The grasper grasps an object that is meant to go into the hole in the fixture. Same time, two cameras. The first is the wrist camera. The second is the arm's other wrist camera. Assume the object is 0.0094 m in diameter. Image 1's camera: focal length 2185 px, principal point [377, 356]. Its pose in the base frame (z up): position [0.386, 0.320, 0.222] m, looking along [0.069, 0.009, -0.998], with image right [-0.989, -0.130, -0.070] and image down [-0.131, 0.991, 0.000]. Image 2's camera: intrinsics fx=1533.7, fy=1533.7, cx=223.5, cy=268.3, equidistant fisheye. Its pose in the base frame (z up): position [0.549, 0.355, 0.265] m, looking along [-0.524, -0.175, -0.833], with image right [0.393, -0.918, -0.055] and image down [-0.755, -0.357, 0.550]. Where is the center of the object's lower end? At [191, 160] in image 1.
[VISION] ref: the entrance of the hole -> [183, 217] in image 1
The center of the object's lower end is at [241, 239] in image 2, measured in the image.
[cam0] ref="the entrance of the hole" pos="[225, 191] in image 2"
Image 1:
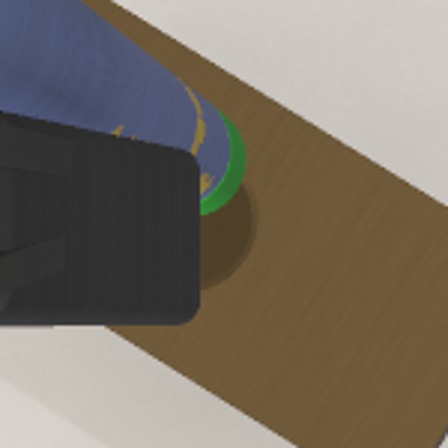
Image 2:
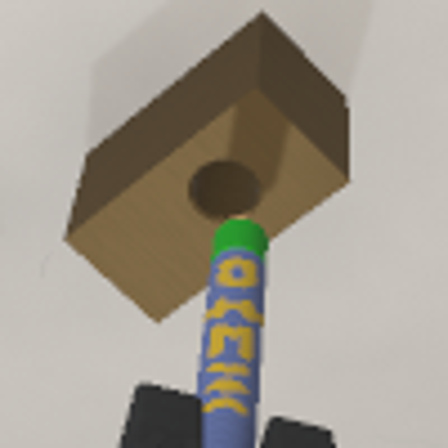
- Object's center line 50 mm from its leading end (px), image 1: [61, 86]
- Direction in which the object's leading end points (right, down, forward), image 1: [0.07, 0.00, 1.00]
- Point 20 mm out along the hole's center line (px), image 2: [218, 253]
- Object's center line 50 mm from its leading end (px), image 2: [225, 423]
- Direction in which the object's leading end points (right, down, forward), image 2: [0.06, -0.55, 0.83]
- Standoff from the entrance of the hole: 10.3 mm
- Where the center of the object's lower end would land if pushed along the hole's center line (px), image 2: [243, 208]
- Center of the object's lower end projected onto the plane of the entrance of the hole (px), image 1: [209, 171]
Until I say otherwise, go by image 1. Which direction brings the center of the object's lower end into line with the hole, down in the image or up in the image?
Down
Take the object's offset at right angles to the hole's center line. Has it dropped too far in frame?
No
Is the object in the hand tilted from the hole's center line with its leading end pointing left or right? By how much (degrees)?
0.0°
